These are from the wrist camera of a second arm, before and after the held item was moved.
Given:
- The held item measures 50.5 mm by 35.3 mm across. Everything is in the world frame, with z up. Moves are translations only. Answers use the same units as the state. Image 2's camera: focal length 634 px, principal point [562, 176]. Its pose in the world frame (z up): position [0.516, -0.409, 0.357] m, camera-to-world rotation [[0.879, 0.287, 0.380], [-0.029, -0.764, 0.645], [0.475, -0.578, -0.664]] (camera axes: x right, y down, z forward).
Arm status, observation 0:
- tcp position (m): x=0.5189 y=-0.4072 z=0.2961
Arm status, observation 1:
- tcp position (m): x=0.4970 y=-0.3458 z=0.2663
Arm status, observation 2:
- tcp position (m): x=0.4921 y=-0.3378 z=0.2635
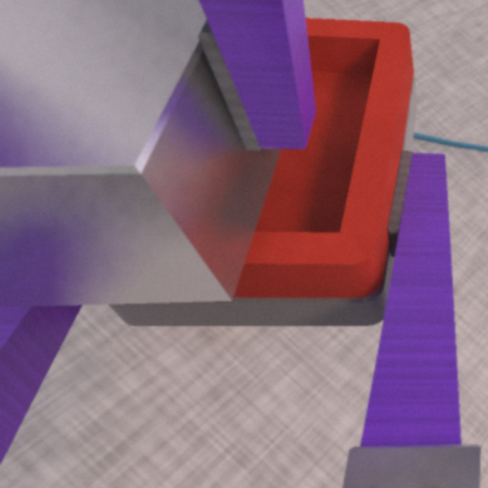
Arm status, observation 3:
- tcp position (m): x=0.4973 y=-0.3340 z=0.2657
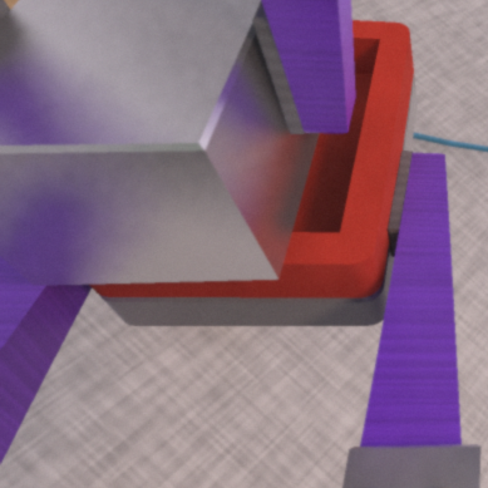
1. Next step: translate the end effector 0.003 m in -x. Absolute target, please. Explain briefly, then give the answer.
Now at x=0.4973 y=-0.3340 z=0.2657
Move by x=-0.0030 y=0.0000 z=0.0000
x: 0.4973 - 0.0030 = 0.4943
y: -0.3340 + 0.0000 = -0.3340
z: 0.2657 + 0.0000 = 0.2657
Answer: x=0.4943 y=-0.3340 z=0.2657
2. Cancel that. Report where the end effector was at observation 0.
x=0.5189 y=-0.4072 z=0.2961
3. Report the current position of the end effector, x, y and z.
x=0.4973 y=-0.3340 z=0.2657
